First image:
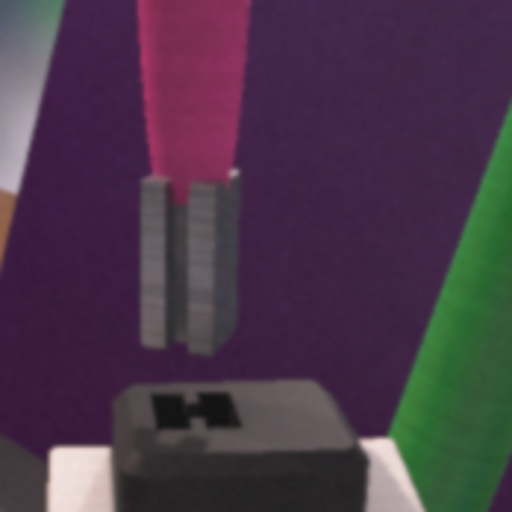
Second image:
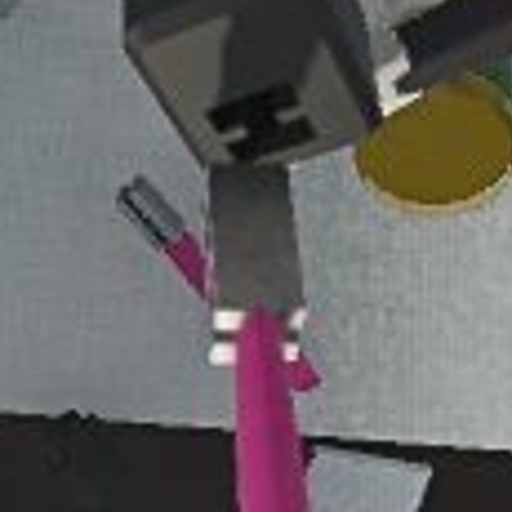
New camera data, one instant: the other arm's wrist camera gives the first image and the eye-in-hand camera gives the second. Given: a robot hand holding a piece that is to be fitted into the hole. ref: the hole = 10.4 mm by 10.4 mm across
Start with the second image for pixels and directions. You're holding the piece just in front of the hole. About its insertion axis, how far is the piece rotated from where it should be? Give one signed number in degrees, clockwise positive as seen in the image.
+27°
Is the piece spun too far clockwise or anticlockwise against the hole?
clockwise
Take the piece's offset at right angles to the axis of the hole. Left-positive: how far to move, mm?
-2.9 mm
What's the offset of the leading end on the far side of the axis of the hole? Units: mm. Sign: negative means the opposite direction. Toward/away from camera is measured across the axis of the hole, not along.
1.3
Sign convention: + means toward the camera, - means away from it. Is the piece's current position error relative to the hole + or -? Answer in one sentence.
The error is -.
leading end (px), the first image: x=189, y=338
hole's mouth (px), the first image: x=194, y=410
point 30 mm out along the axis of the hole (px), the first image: x=197, y=174
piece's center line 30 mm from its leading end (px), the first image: x=191, y=98
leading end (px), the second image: x=242, y=189
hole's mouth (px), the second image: x=261, y=125
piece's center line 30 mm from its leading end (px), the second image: x=264, y=409
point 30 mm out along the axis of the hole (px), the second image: x=285, y=332
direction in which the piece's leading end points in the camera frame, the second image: [-0.02, -0.81, 0.58]
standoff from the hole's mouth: 8.4 mm
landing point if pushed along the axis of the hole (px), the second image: x=237, y=135
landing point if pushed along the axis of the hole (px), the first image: x=189, y=399
